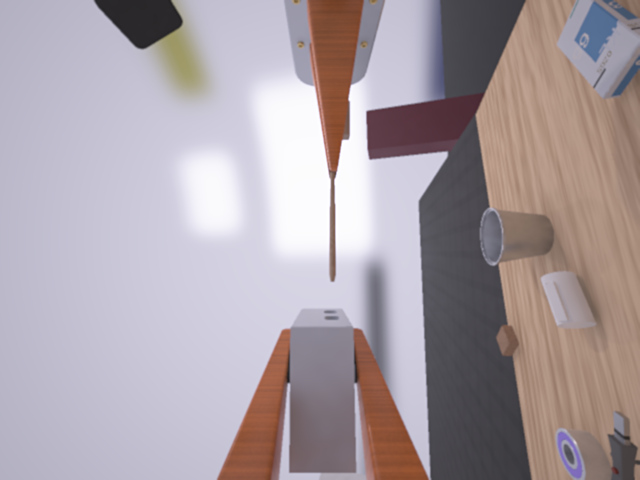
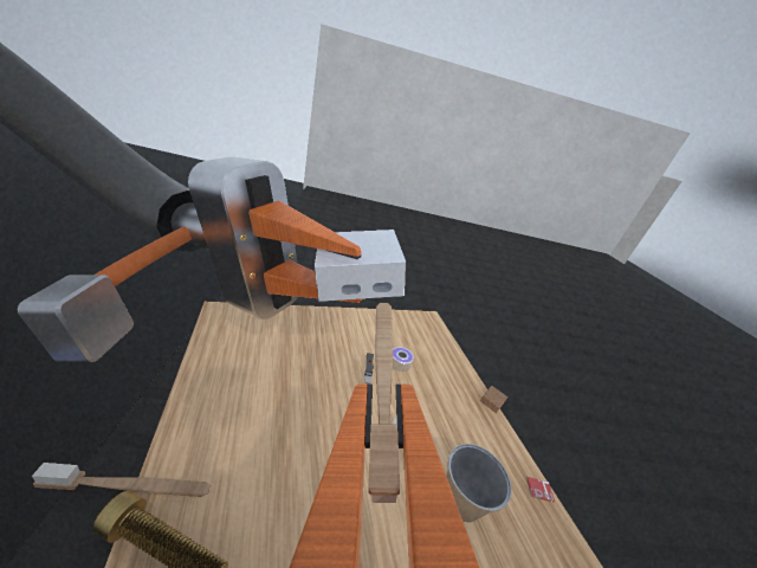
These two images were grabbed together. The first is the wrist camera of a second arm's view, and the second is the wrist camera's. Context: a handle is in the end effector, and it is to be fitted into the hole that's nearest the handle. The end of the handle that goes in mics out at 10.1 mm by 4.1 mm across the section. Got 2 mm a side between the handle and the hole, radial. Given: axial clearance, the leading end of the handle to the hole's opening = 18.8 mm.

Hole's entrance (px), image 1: [330, 311]
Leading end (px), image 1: [332, 281]
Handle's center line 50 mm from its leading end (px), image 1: [332, 201]
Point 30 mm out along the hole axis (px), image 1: [330, 263]
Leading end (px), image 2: [383, 304]
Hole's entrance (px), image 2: [382, 287]
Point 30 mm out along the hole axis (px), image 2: [387, 312]
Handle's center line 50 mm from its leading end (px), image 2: [384, 359]
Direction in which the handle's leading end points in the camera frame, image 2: [0.01, -0.52, 0.85]
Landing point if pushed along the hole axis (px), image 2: [380, 289]
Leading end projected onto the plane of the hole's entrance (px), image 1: [332, 312]
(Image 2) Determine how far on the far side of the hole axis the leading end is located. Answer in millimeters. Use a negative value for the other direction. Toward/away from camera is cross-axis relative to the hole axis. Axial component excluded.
1.1
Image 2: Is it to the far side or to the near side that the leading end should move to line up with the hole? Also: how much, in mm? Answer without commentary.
Near side, 1.1 mm
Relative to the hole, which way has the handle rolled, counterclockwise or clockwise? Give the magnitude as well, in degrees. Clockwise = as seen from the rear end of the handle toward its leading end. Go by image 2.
0 deg
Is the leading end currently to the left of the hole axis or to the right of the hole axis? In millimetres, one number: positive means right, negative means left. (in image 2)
-1.2
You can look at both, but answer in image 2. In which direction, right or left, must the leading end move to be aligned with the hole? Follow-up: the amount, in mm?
Right, 1.2 mm
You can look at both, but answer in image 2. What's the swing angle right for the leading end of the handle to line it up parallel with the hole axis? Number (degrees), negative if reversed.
-6
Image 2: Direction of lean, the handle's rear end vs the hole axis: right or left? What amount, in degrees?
Left, 6 deg
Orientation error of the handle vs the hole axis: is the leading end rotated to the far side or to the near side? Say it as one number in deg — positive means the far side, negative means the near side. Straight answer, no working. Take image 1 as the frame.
6
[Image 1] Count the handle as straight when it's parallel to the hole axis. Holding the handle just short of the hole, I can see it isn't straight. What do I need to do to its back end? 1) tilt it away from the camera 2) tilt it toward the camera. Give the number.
1
